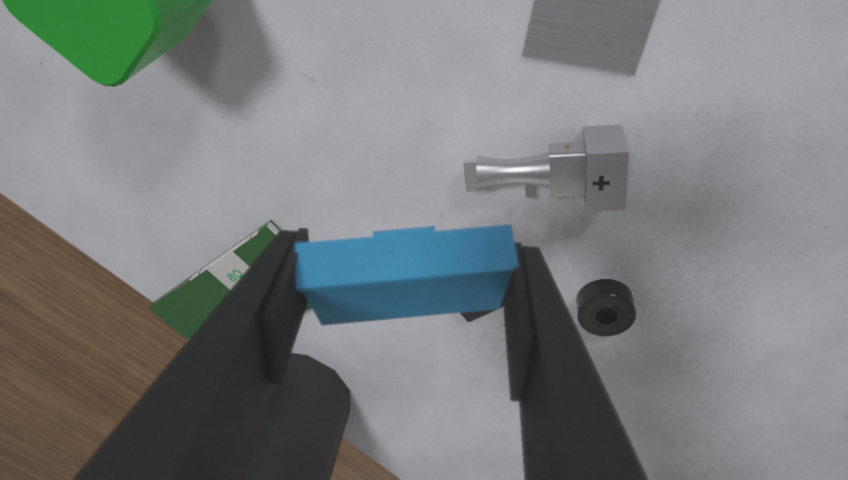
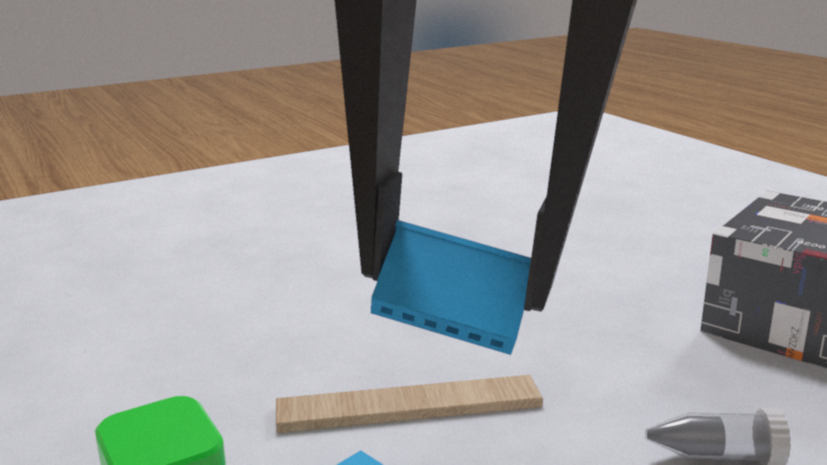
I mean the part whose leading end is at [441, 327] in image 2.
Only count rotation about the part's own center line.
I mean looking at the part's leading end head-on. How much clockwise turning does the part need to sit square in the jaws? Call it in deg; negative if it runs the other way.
-9.6
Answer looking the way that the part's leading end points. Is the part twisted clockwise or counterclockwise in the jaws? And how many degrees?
Counterclockwise, 9.6°
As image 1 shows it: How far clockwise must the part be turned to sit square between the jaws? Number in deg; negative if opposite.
9.6
